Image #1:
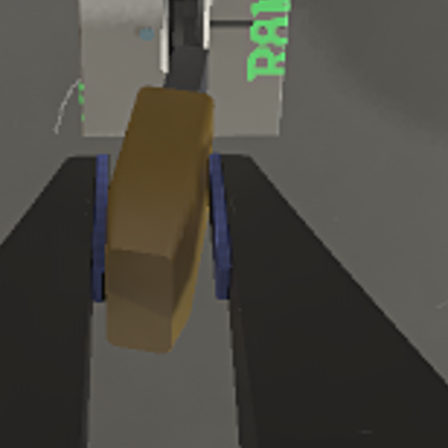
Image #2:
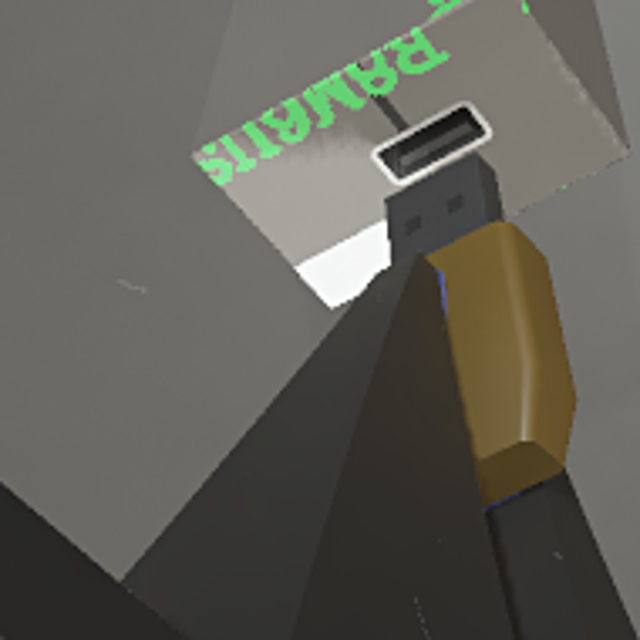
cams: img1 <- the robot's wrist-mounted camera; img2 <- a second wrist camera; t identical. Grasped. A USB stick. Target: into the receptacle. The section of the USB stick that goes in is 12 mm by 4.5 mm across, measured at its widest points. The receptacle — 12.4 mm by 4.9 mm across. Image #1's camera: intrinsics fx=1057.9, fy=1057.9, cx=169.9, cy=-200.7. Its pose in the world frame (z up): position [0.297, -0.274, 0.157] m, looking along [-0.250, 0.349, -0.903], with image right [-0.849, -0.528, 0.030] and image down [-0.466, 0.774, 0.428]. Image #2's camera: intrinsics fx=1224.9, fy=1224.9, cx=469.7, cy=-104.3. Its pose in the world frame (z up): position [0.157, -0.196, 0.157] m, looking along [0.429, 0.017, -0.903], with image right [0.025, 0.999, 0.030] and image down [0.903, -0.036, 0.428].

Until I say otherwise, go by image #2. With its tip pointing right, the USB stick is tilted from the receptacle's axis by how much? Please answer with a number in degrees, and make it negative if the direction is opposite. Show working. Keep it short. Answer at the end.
Tip at (439, 184)
30 mm back along its center line: (474, 439)
If it were straight, that would be at (442, 402)
The difference has a component of 32.5 px right
At about 11.23 px/mm, that's 32.5 / 11.23 = 2.9 mm
Its tail end leans asin(2.9 / 30) = 6° that way, so its tip points left
Answer: -6
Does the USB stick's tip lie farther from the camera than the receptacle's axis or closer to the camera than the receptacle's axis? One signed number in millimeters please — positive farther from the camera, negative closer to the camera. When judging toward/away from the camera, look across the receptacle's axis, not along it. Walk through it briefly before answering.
Image #2: tip at (439, 184), receptacle at (431, 143)
Image #1: tip at (190, 82), receptacle at (185, 33)
Let g be the gap along the axis, d the offset away from image #2's camera, and s the offset to the right in image #2
s ≈ 0.9 mm
In image #2 it looks 4.4 mm out along the axis: 0.6 g + 0.8 d = 4.4
In image #1 it looks 6.3 mm out along the axis: 0.61 g - 0.48 d + 0.63 s = 6.3
Solving: g = 8.6 mm, d = -1.0 mm
Answer: -1.0
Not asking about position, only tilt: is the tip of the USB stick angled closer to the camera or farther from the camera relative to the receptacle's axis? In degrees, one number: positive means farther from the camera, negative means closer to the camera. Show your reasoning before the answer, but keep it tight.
If it were straight, the USB stick would be seen about 39° from end-on
It's seen about 49° from end-on
Its tail end leans 49 - 39 = 10° farther from the camera, so its tip points closer to the camera
Answer: -10
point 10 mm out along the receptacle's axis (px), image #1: (188, 82)
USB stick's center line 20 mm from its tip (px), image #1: (163, 197)
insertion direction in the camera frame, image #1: [-0.03, -0.43, 0.90]
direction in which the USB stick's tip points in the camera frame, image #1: [0.17, -0.41, 0.90]
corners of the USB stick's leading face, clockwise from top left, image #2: (383, 197), (475, 149), (496, 171), (405, 218)
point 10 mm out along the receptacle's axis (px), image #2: (431, 199)
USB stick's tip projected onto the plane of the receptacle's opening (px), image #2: (439, 136)
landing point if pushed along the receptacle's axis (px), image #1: (187, 40)
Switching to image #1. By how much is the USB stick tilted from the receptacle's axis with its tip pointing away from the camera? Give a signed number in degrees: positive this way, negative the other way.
2
